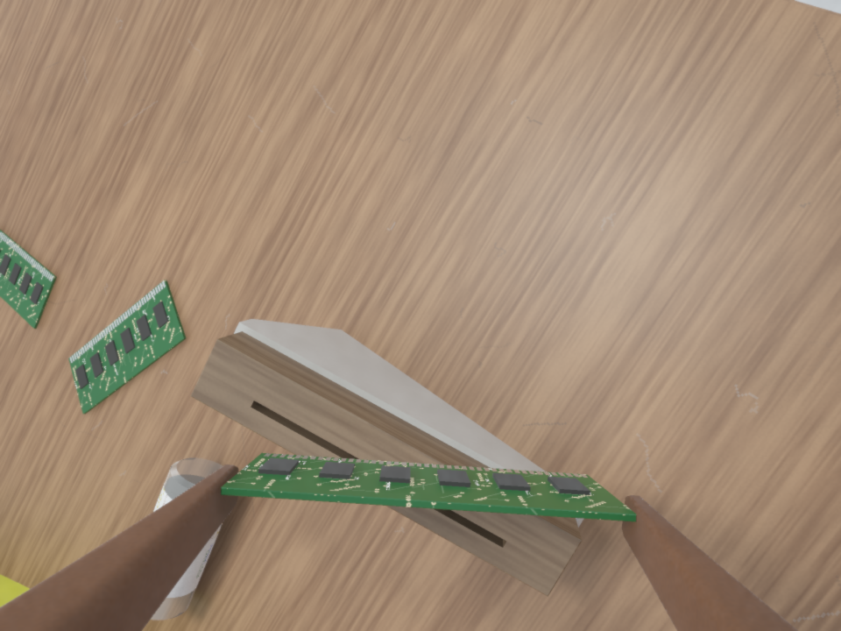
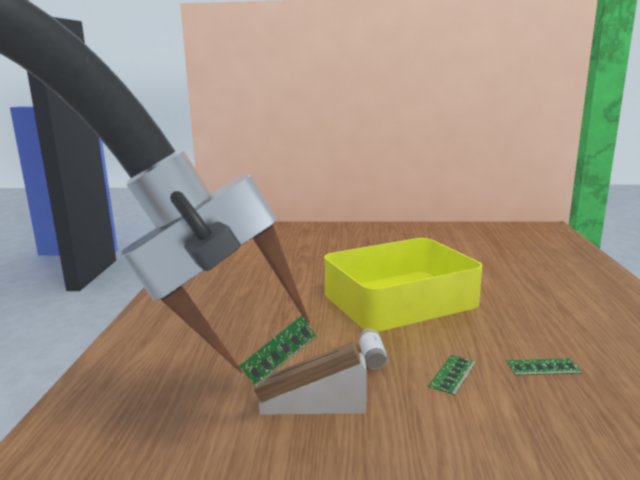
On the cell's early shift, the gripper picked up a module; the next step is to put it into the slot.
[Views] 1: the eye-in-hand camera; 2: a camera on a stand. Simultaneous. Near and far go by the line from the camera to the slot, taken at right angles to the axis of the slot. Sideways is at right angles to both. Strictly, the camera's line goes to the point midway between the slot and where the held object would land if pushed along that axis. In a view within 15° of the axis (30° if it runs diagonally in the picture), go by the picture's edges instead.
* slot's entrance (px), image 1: (376, 473)
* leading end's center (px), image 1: (425, 466)
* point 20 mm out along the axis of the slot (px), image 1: (362, 499)
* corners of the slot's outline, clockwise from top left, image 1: (257, 402), (502, 539), (499, 545), (254, 409)
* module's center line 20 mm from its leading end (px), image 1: (427, 485)
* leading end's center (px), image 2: (286, 361)
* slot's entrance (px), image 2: (303, 364)
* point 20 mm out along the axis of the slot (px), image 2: (296, 350)
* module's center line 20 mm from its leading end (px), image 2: (277, 349)
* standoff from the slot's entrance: 20.0 mm
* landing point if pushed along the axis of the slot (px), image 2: (294, 375)
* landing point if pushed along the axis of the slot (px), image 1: (433, 443)
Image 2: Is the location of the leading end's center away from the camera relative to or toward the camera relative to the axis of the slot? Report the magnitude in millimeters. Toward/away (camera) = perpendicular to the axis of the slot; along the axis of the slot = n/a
13.1 mm toward
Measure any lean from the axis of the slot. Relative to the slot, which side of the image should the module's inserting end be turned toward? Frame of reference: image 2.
Left
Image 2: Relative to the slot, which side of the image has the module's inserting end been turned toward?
Right
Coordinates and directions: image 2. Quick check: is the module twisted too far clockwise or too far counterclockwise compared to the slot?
counterclockwise
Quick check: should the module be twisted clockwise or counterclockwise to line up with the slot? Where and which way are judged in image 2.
clockwise
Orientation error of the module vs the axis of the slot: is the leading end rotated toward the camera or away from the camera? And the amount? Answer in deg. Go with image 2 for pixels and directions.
9° away
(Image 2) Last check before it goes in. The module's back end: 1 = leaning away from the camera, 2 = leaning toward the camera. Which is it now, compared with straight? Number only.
2
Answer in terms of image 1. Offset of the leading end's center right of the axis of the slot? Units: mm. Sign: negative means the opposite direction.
11.9
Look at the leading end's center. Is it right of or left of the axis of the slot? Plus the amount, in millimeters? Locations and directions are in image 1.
11.9 mm right
